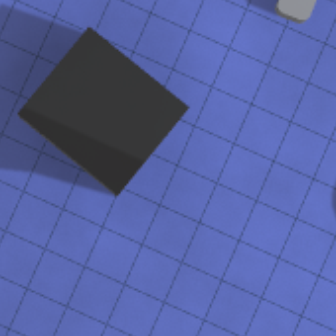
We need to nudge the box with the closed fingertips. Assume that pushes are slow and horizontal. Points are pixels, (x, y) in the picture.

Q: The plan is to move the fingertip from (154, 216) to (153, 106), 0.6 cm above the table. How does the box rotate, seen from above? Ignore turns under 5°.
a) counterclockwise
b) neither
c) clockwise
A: a
